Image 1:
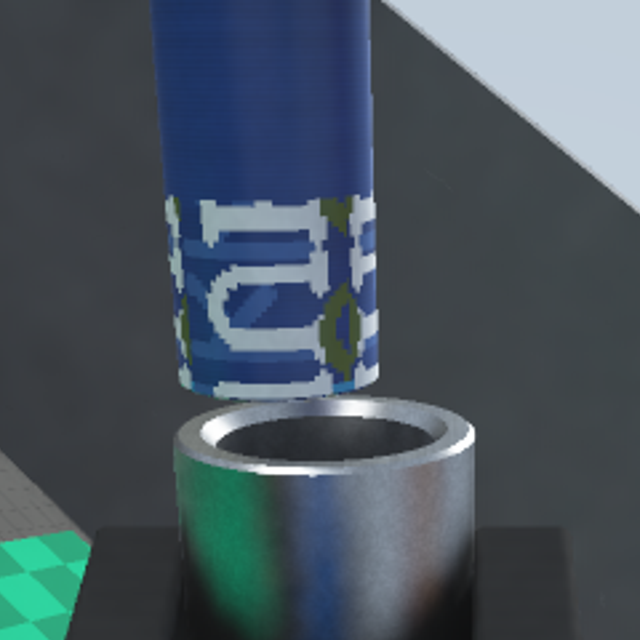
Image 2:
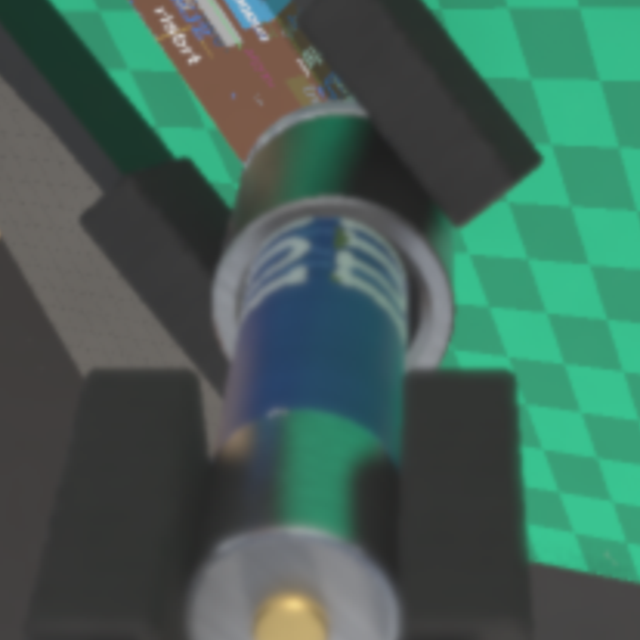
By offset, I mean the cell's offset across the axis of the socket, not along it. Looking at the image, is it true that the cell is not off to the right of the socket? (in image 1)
Yes
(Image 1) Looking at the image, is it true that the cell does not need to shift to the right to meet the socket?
No
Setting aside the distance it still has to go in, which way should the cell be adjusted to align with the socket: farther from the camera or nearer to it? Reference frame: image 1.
Farther
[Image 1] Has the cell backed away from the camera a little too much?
No
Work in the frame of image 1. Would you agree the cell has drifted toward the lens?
Yes
